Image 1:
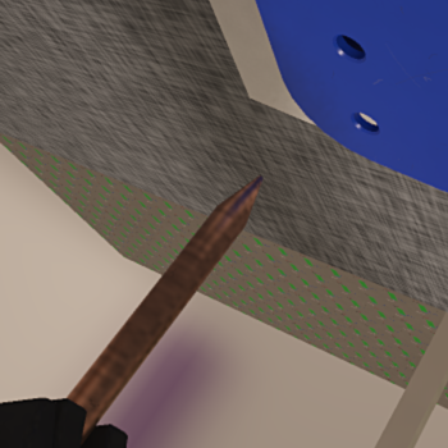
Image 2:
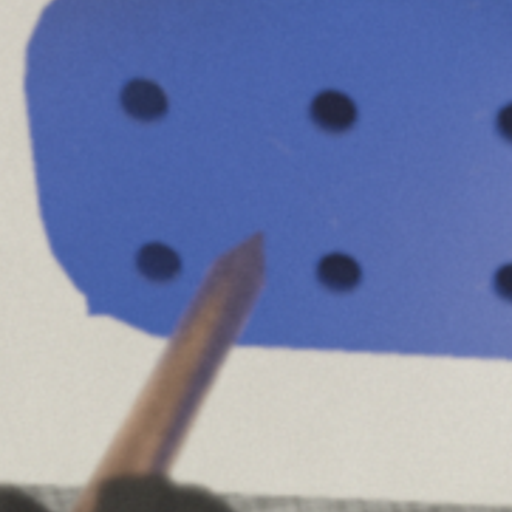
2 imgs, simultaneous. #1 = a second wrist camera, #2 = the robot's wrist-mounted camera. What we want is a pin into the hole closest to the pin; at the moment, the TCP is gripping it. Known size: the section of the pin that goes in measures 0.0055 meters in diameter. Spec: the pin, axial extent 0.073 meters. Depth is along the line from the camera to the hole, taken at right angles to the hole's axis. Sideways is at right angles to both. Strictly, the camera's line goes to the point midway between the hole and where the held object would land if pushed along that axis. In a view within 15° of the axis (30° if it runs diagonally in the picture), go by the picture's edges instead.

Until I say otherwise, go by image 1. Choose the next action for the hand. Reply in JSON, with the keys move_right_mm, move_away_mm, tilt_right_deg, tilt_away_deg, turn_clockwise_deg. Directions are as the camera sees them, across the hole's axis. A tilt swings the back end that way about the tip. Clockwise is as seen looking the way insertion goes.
{"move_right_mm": -0.7, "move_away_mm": 0.1, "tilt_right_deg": 2, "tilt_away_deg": 2, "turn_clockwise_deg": 0}
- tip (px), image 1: (261, 177)
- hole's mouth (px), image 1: (349, 49)
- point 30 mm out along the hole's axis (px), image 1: (255, 178)
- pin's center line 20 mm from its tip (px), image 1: (184, 276)
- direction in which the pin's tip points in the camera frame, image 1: [0.48, -0.74, 0.47]
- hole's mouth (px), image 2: (332, 113)
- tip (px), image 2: (260, 234)
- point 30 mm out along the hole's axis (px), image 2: (259, 232)
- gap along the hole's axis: 29 mm
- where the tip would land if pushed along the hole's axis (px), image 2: (330, 117)
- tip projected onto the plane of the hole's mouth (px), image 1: (352, 51)
